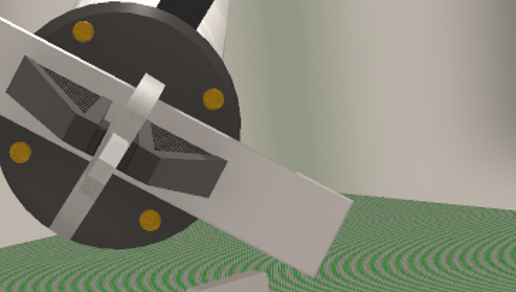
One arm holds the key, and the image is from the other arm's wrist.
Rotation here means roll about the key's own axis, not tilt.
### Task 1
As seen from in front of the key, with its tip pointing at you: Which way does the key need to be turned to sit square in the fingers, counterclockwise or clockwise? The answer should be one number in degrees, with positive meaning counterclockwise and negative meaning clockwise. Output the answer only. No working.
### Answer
4
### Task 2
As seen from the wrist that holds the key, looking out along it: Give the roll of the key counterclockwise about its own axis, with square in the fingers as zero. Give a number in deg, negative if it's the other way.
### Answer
4
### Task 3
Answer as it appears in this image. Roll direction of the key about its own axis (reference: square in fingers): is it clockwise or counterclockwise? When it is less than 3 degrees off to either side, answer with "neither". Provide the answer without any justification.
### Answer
clockwise
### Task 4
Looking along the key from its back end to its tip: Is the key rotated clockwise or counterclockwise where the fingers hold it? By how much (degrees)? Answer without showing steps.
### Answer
counterclockwise, 4 degrees
